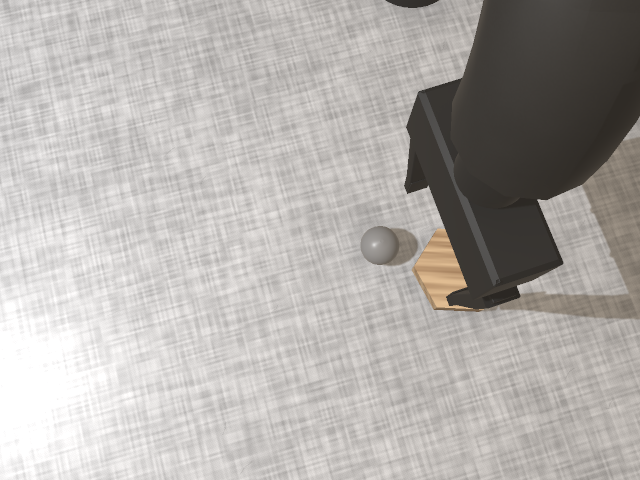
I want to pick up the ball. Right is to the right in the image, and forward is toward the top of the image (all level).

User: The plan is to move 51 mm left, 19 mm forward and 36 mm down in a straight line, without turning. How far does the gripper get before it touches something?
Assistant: All the way
